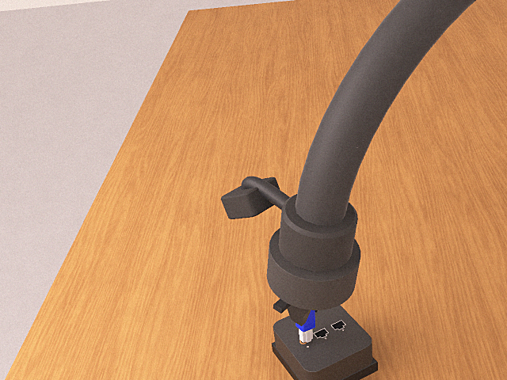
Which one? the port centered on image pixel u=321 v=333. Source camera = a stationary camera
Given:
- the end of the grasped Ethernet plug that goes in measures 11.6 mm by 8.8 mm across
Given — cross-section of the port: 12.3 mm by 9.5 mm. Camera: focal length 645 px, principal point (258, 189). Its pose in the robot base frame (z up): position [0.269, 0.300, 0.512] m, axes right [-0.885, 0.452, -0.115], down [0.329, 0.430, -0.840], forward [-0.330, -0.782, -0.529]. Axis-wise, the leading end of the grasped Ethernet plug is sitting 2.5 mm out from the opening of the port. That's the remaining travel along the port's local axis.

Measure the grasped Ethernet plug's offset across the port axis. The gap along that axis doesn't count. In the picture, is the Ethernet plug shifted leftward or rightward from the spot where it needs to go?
It's shifted leftward.
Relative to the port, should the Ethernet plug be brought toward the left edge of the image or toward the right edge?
It should be brought toward the right edge.
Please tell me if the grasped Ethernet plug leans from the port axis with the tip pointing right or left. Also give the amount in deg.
3° left
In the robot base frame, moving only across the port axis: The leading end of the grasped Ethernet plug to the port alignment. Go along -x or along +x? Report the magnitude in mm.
18 mm -x
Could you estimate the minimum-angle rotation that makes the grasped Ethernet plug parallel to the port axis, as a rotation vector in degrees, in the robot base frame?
[-7, 7, 0]
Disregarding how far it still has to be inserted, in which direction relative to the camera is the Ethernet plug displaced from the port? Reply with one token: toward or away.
toward
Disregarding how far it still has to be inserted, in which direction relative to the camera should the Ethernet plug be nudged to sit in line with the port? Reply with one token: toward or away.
away
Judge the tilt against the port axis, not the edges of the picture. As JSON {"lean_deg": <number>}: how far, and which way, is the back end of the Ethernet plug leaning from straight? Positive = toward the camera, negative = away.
{"lean_deg": -9}
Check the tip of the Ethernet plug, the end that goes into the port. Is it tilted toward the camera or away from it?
Toward the camera
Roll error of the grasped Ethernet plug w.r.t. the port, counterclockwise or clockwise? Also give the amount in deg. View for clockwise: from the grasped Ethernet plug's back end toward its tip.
Unclear from this view: somewhere between 10° clockwise and 18° counterclockwise. A closer look or another angle would help.
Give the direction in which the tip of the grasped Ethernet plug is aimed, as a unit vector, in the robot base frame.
[0.11, 0.12, -0.99]
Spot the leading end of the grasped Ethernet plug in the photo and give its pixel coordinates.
(306, 339)
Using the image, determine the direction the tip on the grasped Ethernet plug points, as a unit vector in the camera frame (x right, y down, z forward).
[0.07, 0.92, 0.39]
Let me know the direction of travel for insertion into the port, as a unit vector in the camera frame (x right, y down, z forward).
[0.12, 0.84, 0.53]
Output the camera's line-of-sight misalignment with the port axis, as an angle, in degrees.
45
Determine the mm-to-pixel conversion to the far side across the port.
0.7
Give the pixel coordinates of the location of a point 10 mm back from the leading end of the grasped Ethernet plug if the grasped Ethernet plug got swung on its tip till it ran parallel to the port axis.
(305, 331)
